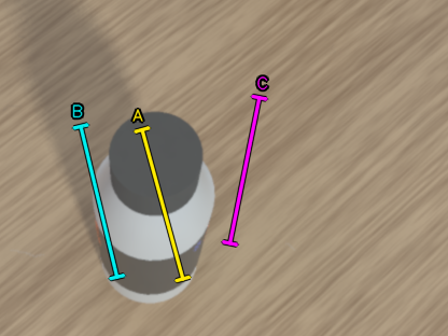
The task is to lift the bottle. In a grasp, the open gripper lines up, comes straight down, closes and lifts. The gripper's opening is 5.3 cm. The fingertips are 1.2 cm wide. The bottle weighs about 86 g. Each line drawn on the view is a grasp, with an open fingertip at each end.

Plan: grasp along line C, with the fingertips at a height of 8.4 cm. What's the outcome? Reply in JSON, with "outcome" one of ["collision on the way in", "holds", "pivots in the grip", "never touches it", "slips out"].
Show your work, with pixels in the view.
Open fingertips: (229, 243) and (259, 97)
Way in: clear.
Between the pads: nothing. They close 0.6 cm to the side of it.
Answer: {"outcome": "never touches it"}
